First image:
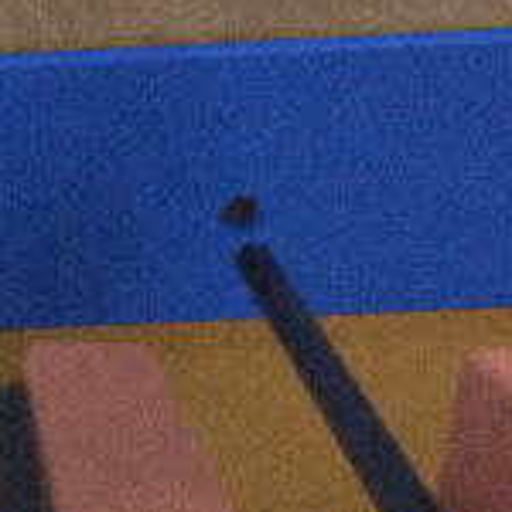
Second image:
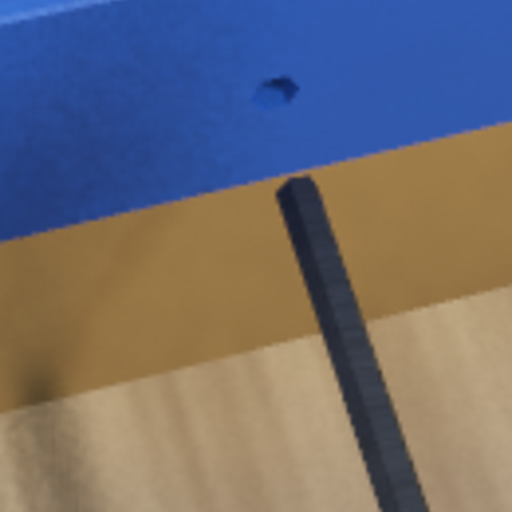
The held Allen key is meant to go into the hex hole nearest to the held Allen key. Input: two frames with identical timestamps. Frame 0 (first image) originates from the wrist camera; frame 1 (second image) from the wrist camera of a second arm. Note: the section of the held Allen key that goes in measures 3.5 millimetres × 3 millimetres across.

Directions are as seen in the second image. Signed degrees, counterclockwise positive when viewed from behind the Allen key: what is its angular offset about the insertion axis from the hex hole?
-9

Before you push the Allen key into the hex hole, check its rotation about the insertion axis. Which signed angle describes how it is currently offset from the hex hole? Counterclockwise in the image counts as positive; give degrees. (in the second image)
-9°

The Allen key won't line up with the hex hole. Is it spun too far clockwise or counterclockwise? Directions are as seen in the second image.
It's spun 9° too far clockwise.

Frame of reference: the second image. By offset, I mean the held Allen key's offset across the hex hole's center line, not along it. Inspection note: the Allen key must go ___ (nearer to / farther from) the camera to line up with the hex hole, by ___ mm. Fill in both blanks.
Nearer to, 1.4 mm

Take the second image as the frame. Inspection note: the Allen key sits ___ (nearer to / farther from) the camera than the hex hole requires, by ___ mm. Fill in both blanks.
Farther from, 1.4 mm

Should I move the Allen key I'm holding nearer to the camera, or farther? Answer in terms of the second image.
I should move it nearer.

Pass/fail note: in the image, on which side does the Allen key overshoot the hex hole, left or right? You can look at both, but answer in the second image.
Left

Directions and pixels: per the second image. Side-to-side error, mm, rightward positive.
-0.9 mm
